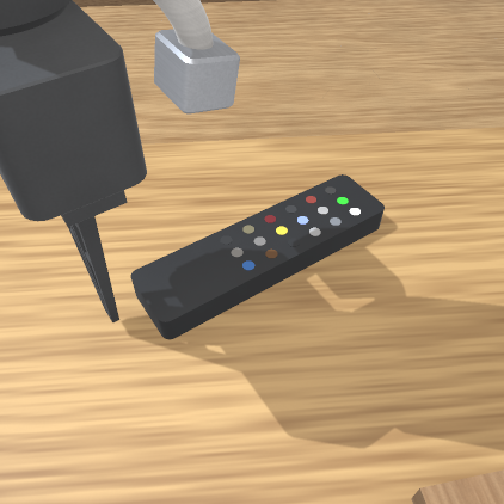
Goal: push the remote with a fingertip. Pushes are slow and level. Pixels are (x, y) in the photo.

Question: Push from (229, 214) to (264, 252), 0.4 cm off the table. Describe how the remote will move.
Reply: It slides along with almost no turn.
